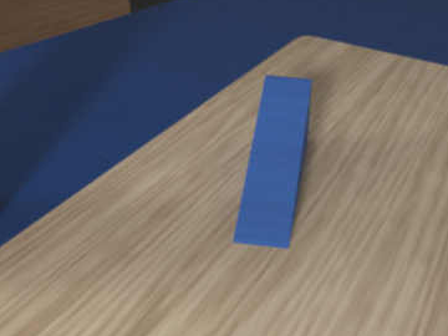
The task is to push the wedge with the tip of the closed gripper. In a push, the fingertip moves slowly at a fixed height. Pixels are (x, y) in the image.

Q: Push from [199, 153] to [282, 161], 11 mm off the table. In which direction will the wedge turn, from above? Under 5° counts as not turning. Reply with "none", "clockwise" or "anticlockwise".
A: anticlockwise
